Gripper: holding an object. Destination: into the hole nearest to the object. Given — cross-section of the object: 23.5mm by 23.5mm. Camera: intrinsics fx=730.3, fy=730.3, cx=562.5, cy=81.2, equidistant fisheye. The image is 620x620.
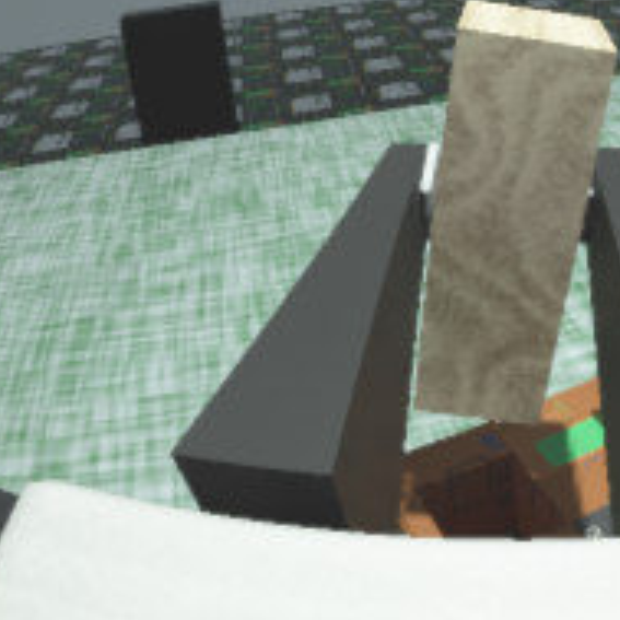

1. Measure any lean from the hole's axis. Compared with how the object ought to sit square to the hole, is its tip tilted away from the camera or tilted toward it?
Toward it

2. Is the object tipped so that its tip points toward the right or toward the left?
Its tip points toward the left.

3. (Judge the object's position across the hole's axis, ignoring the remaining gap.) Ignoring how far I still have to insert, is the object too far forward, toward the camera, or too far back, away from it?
It's too far back.

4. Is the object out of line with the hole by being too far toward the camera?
No

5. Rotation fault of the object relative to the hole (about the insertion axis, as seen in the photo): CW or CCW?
CW

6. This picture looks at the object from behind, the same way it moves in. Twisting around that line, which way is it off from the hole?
Clockwise.

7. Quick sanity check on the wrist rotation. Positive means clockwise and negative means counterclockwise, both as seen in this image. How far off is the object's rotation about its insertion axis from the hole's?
28°
